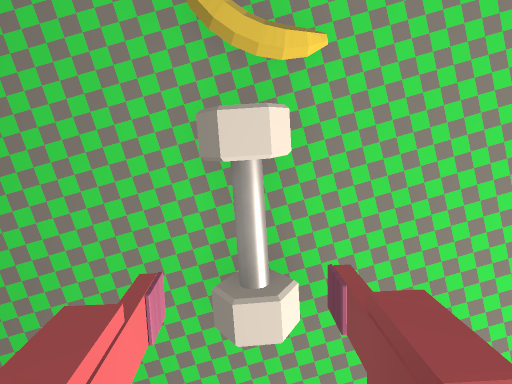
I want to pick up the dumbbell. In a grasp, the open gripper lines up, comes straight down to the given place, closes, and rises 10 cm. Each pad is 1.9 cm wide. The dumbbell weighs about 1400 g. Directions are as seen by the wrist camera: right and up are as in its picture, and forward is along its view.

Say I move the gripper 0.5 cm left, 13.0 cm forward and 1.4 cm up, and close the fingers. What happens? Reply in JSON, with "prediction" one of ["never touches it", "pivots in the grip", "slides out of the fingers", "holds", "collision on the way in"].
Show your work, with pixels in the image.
Open fingertips: [199, 229] and [288, 225]
Their height above the table: 3.7 cm
Way in: clear.
The fingers overlap it by 0.5 cm from their tips.
They meet a corner or a slope.
That's too steep for friction to hold.
Answer: {"prediction": "slides out of the fingers"}

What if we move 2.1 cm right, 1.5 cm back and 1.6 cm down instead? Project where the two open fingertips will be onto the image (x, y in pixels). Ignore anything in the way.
[211, 346] and [389, 337]

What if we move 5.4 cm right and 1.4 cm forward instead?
[291, 285] and [438, 278]

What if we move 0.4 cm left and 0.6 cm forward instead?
[159, 289] and [316, 282]

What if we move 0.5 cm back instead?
[161, 297] and [329, 289]

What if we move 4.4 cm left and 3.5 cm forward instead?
[95, 274] and [229, 268]

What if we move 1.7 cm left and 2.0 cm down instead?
[123, 341] and [286, 333]

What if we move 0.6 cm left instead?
[149, 293] and [312, 285]
